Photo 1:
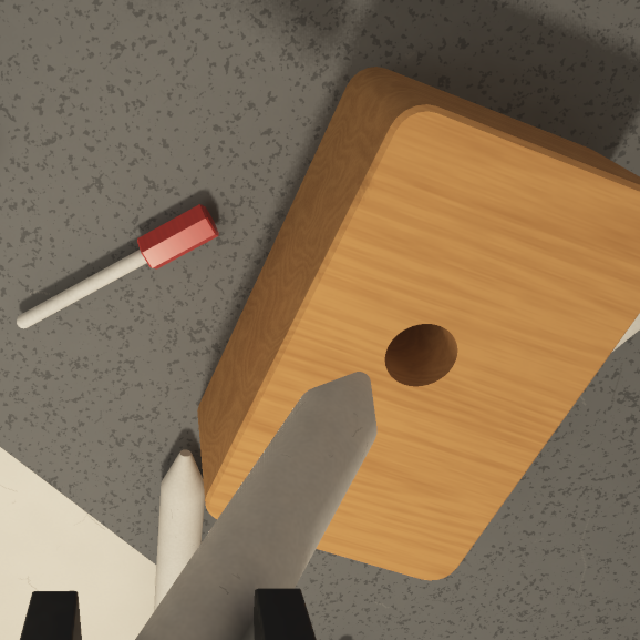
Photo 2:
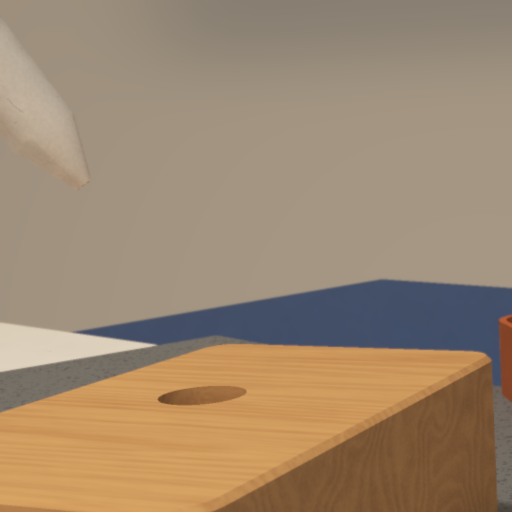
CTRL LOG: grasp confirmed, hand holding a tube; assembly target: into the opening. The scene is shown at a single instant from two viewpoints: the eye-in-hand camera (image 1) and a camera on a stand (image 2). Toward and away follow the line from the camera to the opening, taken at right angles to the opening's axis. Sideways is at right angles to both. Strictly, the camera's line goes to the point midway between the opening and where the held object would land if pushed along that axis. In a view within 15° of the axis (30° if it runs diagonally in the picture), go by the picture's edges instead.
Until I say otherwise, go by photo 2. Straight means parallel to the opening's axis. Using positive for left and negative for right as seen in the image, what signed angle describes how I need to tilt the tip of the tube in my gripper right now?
32°
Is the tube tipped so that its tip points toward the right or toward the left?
Its tip points toward the right.
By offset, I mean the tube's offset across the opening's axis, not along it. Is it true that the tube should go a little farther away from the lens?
No
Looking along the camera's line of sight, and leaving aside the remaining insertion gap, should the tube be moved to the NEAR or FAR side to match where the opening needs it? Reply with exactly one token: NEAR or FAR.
NEAR
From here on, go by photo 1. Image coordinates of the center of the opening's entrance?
(421, 355)
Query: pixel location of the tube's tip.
(361, 379)
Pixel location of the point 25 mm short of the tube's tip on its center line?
(308, 466)
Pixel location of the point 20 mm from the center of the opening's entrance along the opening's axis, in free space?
(448, 402)
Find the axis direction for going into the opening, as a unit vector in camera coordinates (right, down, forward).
[0.01, -0.47, 0.88]
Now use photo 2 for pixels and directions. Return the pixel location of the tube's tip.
(84, 184)
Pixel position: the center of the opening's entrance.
(202, 395)
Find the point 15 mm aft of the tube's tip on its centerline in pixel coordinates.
(35, 121)
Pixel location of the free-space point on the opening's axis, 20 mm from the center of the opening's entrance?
(193, 291)
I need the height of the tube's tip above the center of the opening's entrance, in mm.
40.0
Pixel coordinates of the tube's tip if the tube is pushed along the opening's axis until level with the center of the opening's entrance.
(105, 380)
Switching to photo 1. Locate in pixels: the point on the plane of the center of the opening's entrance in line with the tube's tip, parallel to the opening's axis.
(320, 286)
